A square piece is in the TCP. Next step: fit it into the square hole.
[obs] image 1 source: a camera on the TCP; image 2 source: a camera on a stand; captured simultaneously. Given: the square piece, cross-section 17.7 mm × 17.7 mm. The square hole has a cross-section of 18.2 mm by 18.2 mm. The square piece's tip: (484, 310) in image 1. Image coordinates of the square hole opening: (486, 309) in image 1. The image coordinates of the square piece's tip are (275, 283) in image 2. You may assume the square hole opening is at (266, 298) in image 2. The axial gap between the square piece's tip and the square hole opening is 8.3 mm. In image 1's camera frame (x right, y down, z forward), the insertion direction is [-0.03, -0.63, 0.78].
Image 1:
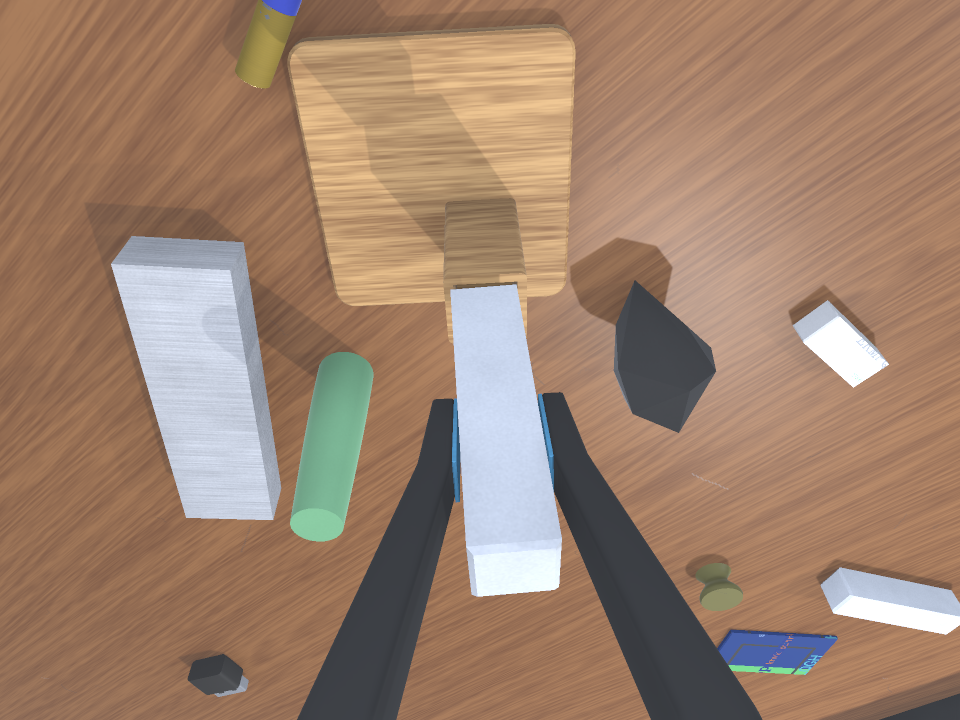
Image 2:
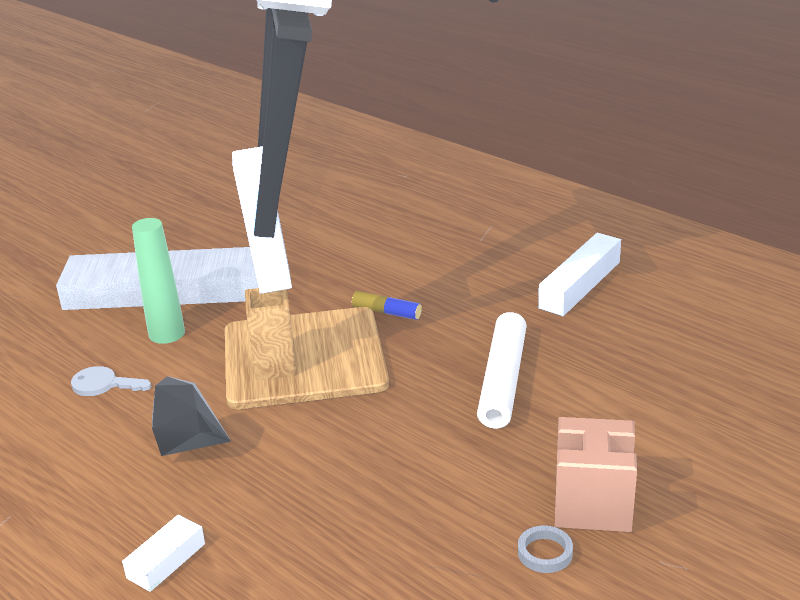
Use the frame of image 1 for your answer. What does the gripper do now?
Swing the square piece's rear end 2 degrees to the left and 4 degrees toward the viewer, pivoting on its tip. Shift the square piece 0.6 mm to the right and 5.7 mm away from the viewer. Then guide it straight in.
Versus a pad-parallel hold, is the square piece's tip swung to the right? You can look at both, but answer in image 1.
no
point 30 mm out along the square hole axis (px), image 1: (490, 376)
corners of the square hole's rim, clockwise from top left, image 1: (453, 284), (517, 281), (518, 333), (457, 336)
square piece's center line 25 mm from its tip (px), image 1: (491, 372)
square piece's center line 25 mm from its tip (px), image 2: (267, 245)
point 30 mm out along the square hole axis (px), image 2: (260, 251)
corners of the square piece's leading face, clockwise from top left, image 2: (260, 278), (287, 273), (289, 288), (262, 293)
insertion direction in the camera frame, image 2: [0.04, 0.85, 0.53]
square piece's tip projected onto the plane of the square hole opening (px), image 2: (276, 296)
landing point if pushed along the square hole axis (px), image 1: (483, 293)
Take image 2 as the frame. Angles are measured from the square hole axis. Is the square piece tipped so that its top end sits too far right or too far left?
left
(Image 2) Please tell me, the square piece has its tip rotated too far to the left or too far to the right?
Too far to the right.
